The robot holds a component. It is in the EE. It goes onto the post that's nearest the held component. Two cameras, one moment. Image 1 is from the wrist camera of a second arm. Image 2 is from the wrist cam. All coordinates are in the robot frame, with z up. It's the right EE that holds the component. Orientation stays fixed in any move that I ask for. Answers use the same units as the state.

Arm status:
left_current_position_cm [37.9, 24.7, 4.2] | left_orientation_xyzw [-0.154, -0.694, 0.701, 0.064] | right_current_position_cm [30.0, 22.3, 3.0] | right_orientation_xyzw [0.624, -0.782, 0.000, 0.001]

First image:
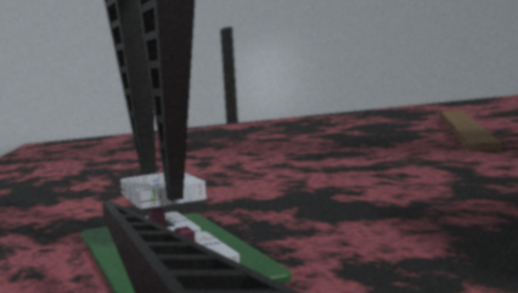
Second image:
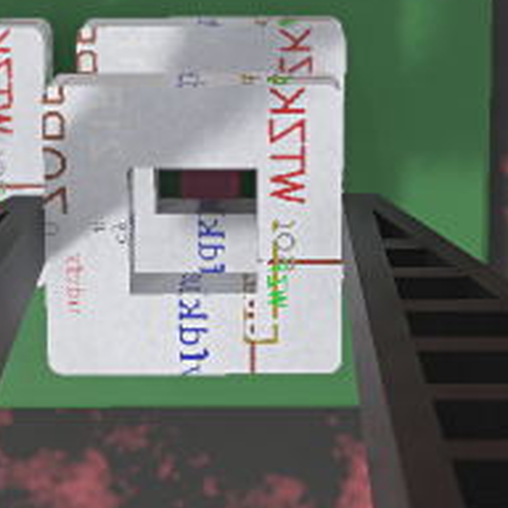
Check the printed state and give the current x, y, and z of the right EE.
[30.0, 22.3, 3.0]
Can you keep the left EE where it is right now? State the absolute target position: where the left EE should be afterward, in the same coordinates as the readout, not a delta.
[37.9, 24.7, 4.2]
